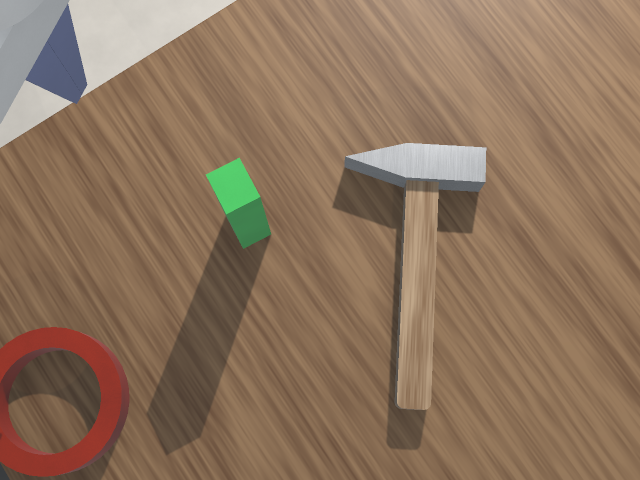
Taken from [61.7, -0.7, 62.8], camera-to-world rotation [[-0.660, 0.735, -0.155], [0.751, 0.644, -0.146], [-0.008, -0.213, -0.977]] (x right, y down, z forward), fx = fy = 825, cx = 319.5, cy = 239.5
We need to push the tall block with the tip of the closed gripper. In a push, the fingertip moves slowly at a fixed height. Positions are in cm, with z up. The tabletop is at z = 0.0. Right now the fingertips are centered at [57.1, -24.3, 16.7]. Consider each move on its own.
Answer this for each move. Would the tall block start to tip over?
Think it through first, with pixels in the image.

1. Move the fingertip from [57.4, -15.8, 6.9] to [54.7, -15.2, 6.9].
Center of mass: [241, 207]
Path: [203, 225] to [236, 203]
The push is 6.9 cm up, and the edge of the base is 1.3 cm past the center of mass.
Tipping takes table friction over about 0.2, and most tables have more.
Answer: Yes.

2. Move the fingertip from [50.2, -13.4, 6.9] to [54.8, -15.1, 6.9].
Center of mass: [241, 207]
Path: [298, 172] to [235, 205]
The push is 6.9 cm up, and the edge of the base is 1.2 cm past the center of mass.
Tipping takes table friction over about 0.2, and most tables have more.
Answer: Yes.
